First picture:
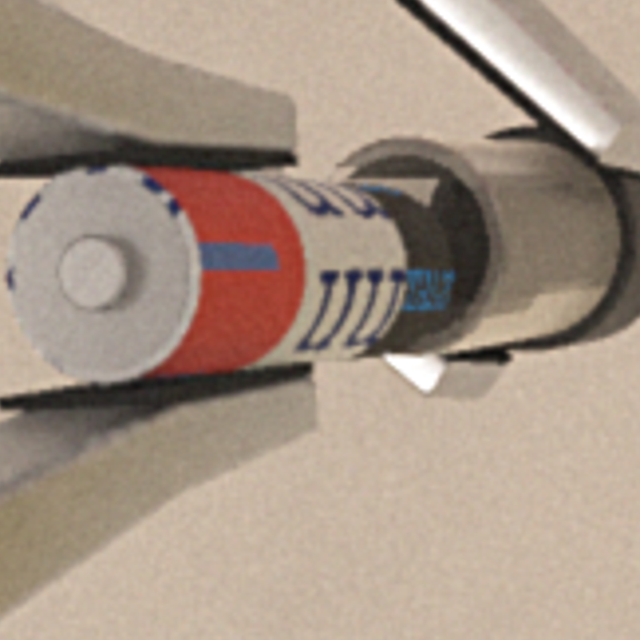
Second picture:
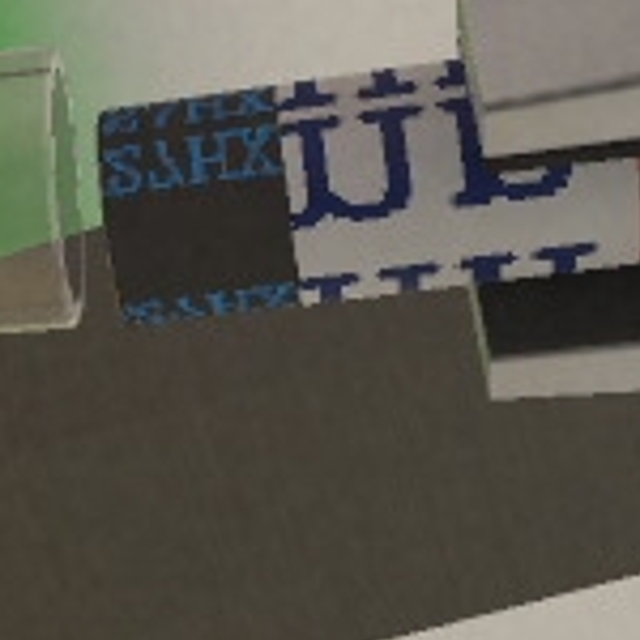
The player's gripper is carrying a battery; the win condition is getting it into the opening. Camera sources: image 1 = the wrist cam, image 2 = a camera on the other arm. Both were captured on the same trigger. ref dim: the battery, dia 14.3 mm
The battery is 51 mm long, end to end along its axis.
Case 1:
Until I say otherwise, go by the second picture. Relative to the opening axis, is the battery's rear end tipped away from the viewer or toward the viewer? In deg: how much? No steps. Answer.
0 deg

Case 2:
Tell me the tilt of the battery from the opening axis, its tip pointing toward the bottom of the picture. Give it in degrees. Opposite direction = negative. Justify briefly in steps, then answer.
Tip at x=110, y=219
20 mm back along its center line: x=425, y=176
If it were straight, that would be at x=427, y=191
The difference has a component of 14.4 px toward the top of the picture
At about 15.71 px/mm, that's 14.4 / 15.71 = 0.9 mm
Its rear end leans asin(0.9 / 20) = 3° that way, so its tip points toward the bottom of the picture
Answer: 3

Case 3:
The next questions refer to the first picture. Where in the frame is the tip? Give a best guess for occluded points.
x=373, y=271

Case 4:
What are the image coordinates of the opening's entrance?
x=402, y=248

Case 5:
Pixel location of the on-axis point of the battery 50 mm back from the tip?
x=98, y=273

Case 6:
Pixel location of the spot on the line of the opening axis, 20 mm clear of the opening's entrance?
x=304, y=254

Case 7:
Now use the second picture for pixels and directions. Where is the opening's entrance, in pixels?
x=67, y=186

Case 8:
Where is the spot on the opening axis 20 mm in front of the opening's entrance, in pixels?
x=381, y=156

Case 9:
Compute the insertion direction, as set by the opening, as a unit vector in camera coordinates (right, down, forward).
[-0.96, 0.07, 0.26]

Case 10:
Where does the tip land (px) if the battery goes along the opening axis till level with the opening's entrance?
x=70, y=223

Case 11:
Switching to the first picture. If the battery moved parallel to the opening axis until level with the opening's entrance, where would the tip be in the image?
x=385, y=270

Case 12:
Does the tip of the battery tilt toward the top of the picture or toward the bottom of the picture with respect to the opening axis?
Down

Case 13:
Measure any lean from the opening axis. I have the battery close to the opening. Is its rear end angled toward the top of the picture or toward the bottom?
Top
